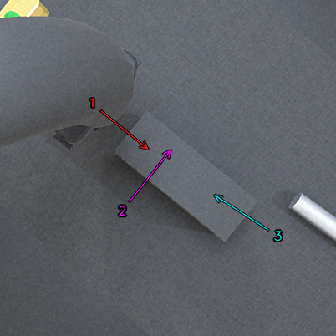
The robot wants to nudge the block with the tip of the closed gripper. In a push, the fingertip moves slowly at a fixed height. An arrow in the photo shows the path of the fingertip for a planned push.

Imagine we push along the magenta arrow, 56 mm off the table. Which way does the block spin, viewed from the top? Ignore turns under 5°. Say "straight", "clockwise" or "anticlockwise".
clockwise

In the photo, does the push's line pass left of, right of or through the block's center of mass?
Left of it

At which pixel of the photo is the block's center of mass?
(182, 175)

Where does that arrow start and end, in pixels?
From (129, 201) to (170, 150)
